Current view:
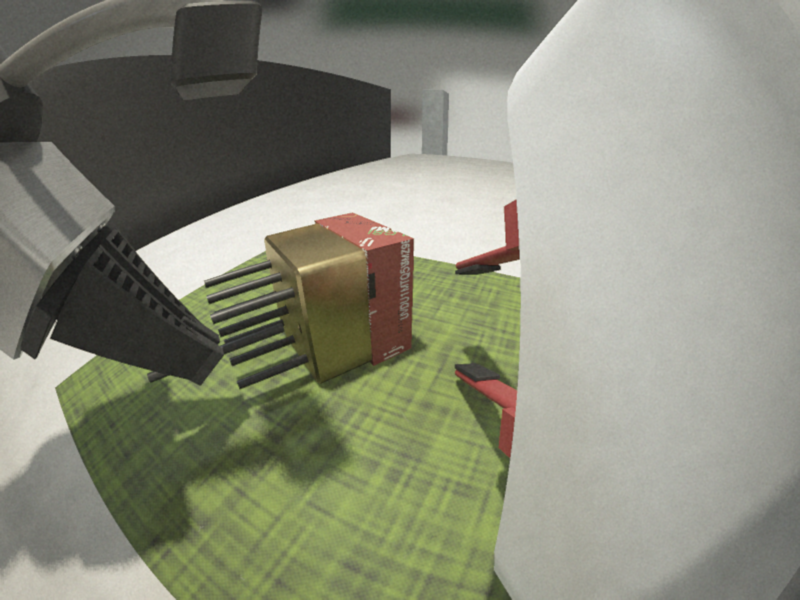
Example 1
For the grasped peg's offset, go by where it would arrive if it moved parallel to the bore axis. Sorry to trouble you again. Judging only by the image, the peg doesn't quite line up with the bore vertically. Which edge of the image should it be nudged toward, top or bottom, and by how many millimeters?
Bottom, 2.8 mm
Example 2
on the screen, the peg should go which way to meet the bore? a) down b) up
a
